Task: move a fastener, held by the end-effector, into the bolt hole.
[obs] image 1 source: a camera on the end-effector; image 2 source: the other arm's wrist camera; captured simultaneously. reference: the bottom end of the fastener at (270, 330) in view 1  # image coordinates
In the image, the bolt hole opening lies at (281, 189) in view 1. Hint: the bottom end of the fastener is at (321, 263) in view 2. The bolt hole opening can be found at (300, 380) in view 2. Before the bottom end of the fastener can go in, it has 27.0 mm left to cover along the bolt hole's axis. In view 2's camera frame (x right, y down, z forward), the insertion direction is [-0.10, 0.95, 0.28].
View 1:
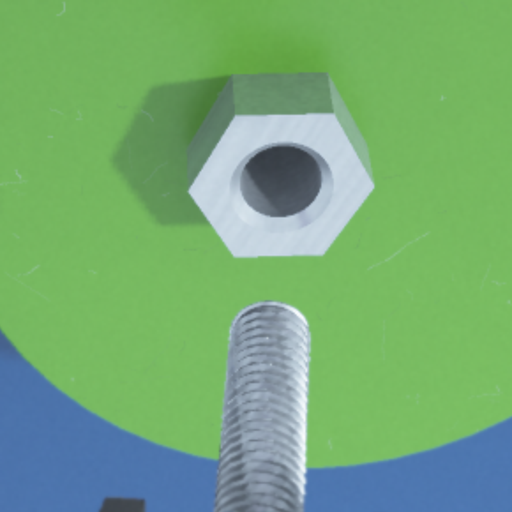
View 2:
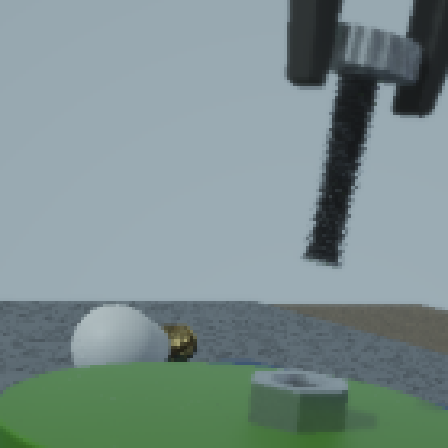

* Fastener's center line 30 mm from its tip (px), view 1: (258, 510)
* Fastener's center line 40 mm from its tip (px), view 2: (359, 78)
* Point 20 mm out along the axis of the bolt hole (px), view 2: (308, 294)
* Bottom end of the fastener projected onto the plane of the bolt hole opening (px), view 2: (309, 379)
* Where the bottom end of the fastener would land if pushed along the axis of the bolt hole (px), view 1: (258, 196)
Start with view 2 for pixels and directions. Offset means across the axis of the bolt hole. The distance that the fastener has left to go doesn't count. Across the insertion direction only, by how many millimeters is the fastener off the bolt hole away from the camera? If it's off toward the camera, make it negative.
+2.5 mm
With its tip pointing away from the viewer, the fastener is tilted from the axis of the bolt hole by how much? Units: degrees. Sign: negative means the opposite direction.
-1
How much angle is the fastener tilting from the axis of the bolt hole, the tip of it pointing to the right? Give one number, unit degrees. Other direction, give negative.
-6
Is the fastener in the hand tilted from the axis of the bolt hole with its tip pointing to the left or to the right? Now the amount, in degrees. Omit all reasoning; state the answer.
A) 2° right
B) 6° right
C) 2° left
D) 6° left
D
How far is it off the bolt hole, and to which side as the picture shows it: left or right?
2.2 mm to the right
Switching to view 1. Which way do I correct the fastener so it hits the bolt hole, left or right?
right
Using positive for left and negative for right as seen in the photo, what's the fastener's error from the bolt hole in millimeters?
+3.2 mm
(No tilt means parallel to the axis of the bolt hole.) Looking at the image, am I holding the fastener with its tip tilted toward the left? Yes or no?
No
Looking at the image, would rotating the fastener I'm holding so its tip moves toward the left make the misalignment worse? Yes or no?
No
